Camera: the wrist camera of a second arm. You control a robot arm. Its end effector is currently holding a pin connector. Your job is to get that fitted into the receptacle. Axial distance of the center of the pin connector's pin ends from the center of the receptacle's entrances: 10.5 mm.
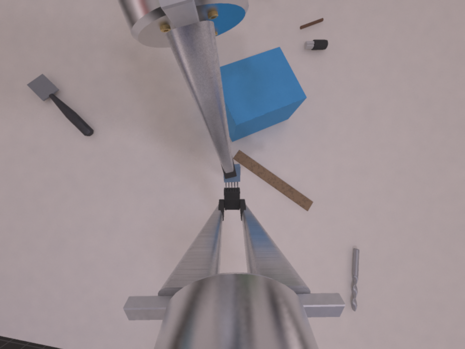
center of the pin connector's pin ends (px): (231, 186)
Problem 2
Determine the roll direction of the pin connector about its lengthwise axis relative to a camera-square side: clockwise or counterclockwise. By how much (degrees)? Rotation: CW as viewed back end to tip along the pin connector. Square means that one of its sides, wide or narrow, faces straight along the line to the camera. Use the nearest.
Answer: Unclear from this view: probably between 13° clockwise and 21° counterclockwise. I'd look again from closer, or from another side.
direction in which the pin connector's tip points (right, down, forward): [0.00, 0.88, 0.48]
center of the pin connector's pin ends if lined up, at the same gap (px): (231, 180)
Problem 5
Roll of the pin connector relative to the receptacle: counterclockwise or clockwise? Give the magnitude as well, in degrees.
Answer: Hard to tell from this view: somewhere between 2° clockwise and 32° counterclockwise. I'd look again from closer, or from another side.
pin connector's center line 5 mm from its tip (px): (231, 181)
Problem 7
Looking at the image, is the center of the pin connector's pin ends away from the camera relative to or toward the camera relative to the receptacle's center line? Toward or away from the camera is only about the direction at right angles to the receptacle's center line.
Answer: toward
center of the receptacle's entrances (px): (231, 189)
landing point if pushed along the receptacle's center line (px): (231, 195)
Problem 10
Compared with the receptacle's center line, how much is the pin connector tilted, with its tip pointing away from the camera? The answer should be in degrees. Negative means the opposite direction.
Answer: -3
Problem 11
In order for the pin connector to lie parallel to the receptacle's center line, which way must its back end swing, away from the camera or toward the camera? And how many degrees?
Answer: toward, 3°
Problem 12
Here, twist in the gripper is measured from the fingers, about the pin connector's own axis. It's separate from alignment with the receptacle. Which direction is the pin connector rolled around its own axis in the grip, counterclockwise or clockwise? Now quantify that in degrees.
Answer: Unclear from this view: probably between 6° clockwise and 27° counterclockwise. A closer look or another angle would help.
